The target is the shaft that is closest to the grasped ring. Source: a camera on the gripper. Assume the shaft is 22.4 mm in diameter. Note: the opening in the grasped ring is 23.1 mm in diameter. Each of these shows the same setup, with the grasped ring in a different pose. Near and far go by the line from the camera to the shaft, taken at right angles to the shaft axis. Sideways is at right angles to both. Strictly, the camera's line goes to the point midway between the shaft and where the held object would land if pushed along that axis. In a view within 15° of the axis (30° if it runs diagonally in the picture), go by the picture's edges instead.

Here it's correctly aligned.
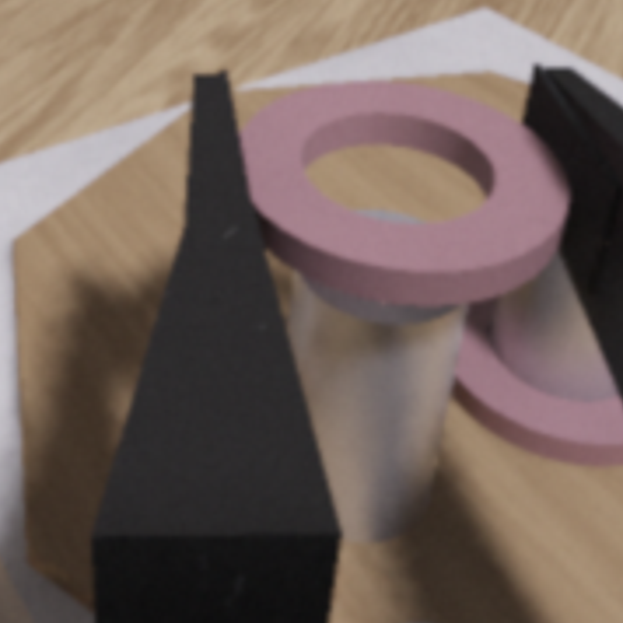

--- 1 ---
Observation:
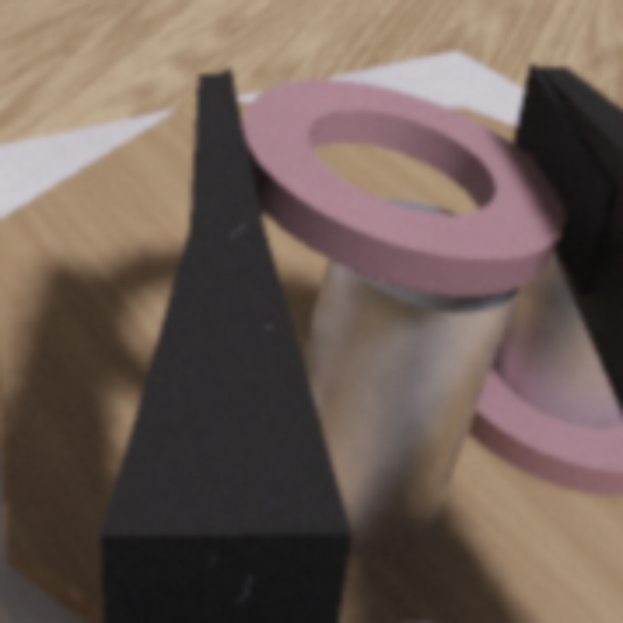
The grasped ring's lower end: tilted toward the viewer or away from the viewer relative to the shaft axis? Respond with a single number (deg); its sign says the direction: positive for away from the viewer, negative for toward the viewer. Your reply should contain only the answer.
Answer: -2
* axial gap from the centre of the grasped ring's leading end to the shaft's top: 5 mm

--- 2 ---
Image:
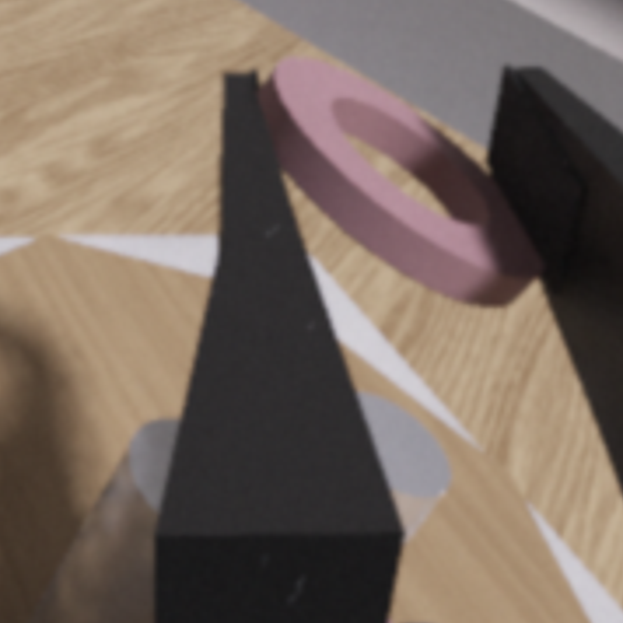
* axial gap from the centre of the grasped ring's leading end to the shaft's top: 55 mm
